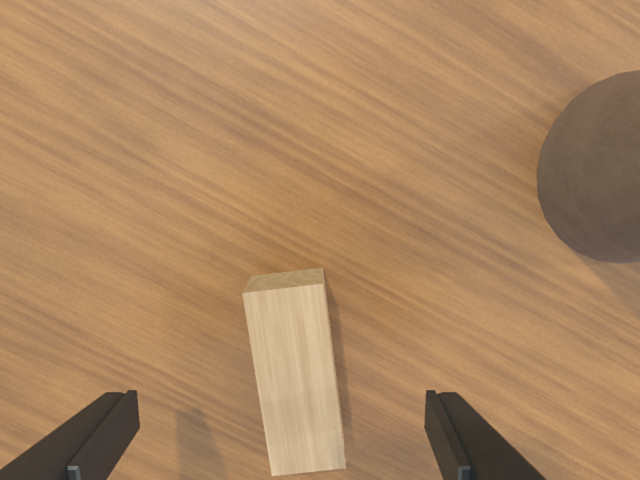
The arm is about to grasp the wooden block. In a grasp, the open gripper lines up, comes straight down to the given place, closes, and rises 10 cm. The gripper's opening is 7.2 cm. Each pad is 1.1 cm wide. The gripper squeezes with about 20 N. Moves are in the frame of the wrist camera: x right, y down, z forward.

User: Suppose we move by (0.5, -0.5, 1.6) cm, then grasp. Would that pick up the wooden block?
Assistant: Yes.
